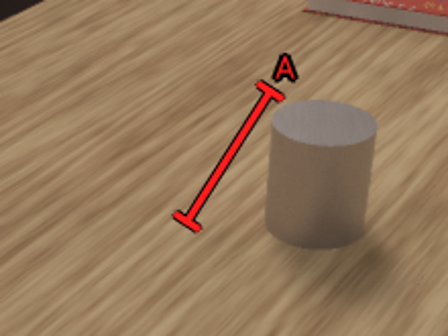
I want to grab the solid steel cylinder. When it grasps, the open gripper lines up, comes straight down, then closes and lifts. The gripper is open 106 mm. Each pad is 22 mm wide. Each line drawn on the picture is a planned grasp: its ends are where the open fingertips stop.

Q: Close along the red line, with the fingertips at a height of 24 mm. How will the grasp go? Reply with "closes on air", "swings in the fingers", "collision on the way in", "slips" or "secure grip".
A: closes on air
